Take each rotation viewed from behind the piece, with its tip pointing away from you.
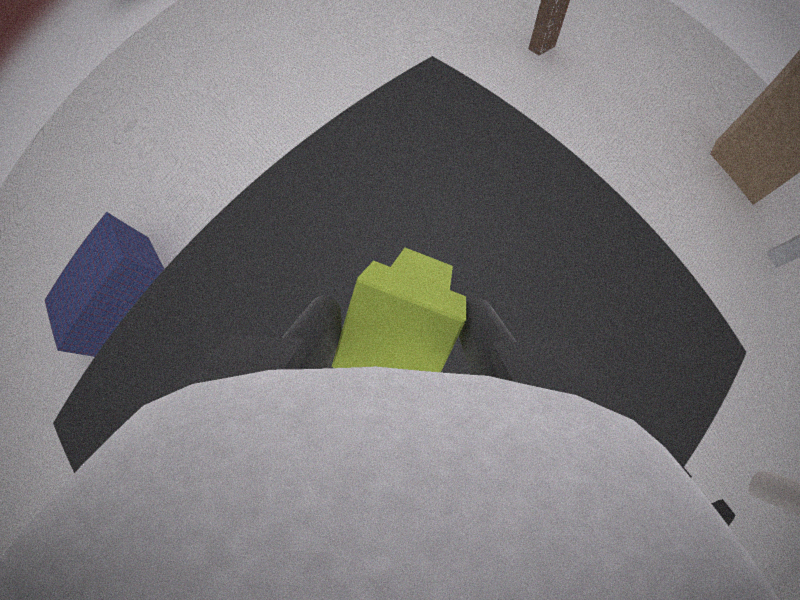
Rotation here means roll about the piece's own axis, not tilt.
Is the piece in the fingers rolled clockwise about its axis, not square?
yes

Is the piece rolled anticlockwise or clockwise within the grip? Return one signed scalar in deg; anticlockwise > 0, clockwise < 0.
-18
